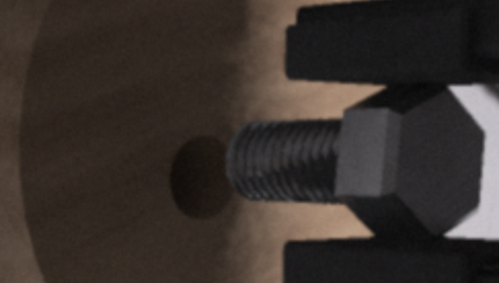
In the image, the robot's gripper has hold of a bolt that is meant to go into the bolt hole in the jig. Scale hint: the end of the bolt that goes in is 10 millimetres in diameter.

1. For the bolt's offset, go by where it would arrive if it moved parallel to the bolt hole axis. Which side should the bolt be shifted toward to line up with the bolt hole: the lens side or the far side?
the lens side

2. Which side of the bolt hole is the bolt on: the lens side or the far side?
the far side

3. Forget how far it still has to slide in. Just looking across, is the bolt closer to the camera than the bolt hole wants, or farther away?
farther away

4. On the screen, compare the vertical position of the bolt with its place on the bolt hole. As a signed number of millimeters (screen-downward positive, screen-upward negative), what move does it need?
+2.5 mm

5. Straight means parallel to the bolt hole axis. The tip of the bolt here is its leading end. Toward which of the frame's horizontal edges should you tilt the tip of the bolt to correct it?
Toward the top edge
